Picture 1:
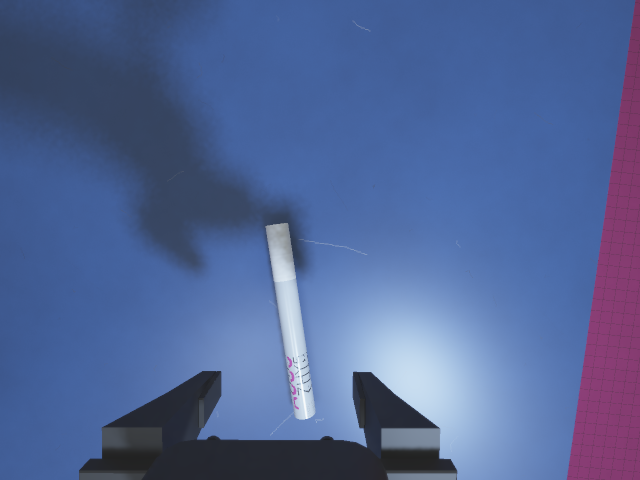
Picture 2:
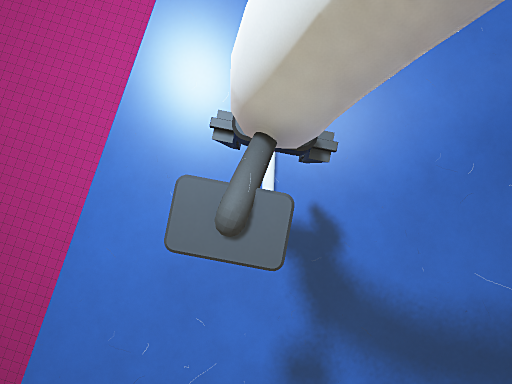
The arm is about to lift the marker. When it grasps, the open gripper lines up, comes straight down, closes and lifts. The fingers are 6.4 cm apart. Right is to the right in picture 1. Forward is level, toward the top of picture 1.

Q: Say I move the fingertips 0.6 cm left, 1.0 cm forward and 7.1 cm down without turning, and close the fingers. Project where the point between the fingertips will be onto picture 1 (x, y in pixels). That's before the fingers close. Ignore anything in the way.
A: [286, 321]

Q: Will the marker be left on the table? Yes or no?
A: Yes
